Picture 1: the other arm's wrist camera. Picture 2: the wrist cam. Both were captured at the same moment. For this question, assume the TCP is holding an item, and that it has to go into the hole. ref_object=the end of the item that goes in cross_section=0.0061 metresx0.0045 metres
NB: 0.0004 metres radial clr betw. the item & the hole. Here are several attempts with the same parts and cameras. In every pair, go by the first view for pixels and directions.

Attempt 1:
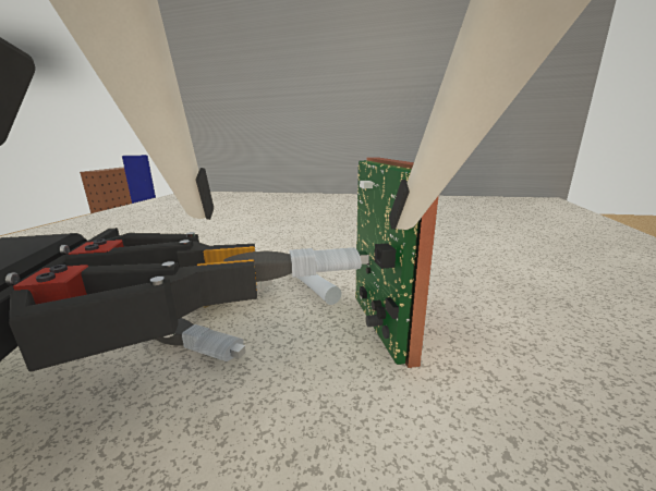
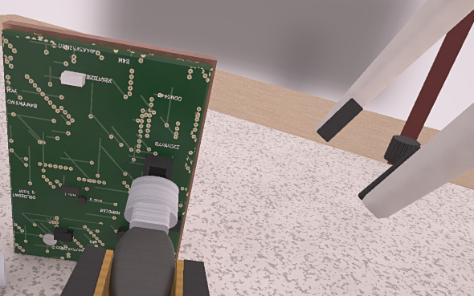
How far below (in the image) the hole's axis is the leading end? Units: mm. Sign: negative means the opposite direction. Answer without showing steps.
0.0
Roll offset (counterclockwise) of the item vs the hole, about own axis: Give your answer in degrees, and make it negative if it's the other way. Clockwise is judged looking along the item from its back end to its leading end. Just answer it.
0
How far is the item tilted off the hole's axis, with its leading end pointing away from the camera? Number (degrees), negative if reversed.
0

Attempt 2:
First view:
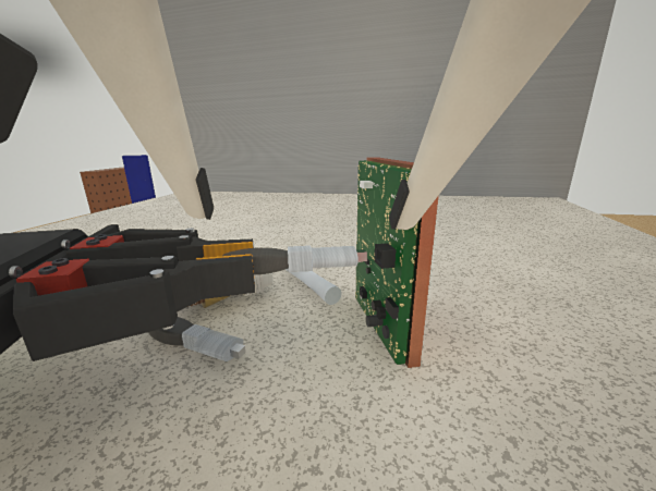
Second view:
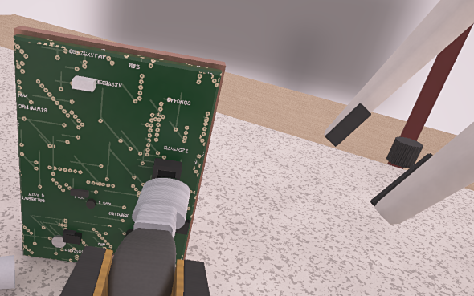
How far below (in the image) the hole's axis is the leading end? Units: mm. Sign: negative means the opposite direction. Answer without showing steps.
-1.0
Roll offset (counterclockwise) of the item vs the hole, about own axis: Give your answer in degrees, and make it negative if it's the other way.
6
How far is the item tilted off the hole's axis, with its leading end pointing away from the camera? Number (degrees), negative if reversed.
-5

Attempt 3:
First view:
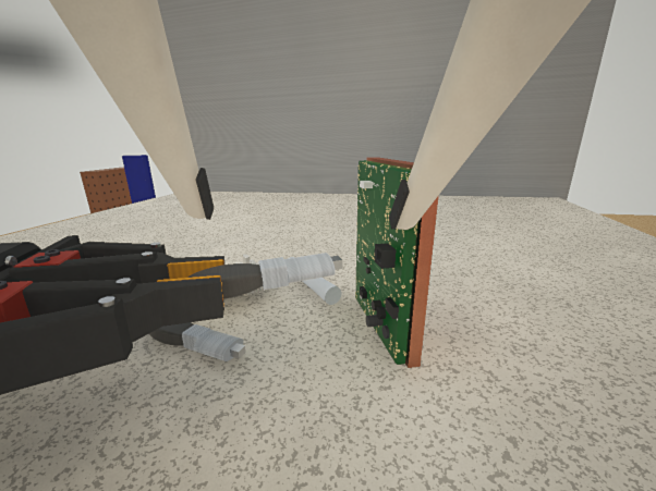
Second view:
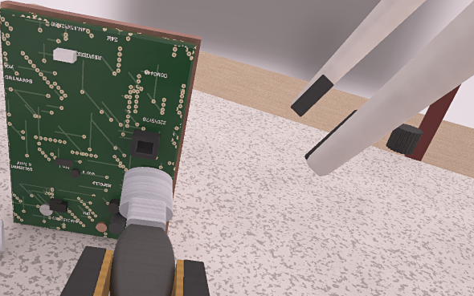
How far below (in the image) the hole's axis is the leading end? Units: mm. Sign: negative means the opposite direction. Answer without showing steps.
1.3
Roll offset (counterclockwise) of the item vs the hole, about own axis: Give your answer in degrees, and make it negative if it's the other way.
-1
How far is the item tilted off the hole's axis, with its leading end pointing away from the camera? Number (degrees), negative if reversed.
4
